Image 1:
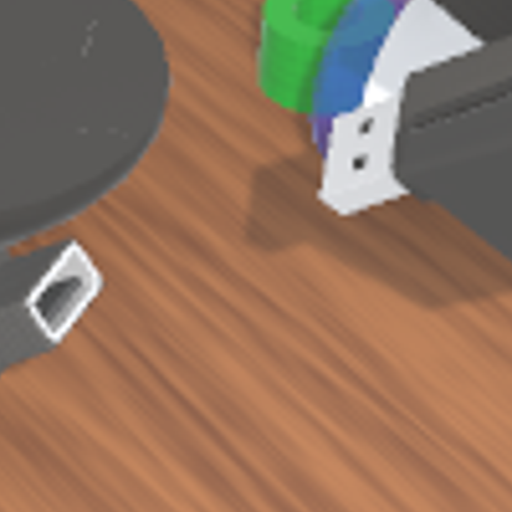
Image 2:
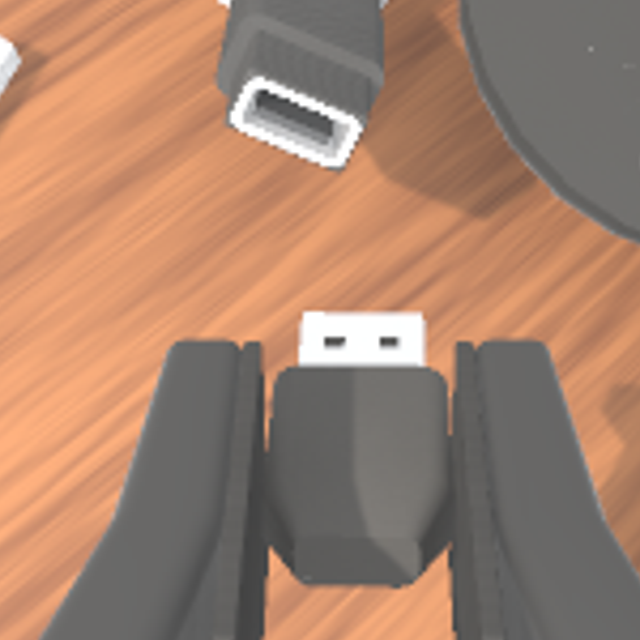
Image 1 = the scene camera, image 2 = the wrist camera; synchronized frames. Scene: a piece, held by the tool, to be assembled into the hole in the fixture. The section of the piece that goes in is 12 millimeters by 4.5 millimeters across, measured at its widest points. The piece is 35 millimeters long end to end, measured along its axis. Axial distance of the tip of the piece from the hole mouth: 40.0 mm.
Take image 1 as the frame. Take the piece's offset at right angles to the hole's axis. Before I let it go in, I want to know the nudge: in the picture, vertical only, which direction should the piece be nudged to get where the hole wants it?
Down
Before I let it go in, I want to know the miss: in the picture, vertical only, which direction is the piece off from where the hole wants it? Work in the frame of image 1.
Up
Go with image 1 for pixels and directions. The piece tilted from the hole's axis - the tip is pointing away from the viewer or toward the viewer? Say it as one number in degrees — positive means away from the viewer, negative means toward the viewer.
1
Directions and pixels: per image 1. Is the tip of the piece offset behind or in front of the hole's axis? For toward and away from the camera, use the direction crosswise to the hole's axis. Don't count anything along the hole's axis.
behind
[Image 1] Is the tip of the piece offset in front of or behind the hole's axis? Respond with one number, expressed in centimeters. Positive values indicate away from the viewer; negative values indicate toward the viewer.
0.84
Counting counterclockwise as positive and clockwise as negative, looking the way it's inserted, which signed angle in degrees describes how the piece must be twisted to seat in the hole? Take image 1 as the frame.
-25°
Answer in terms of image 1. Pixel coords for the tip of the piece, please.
(337, 166)
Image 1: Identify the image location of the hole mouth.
(64, 292)
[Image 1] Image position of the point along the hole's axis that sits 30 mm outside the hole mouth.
(243, 229)
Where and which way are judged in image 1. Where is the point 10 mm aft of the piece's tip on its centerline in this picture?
(403, 143)
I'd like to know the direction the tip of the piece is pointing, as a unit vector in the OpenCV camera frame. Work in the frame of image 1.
[-0.61, 0.18, 0.77]
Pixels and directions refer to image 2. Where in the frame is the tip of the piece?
(362, 330)
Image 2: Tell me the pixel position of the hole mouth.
(295, 123)
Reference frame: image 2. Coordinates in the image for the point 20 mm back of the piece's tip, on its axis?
(359, 450)
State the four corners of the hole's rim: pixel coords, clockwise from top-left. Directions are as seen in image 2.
(256, 84), (353, 126), (335, 161), (238, 120)
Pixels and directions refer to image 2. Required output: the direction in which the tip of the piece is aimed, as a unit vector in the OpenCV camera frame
[0.02, -0.41, 0.91]
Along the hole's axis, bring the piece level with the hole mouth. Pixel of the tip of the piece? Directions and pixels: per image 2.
(363, 152)
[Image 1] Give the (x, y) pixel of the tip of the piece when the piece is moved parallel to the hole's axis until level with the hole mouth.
(95, 254)
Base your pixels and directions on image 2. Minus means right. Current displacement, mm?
-8.3 mm
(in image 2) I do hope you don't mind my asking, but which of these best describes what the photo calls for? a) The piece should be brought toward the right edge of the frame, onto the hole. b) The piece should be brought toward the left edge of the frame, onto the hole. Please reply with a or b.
b
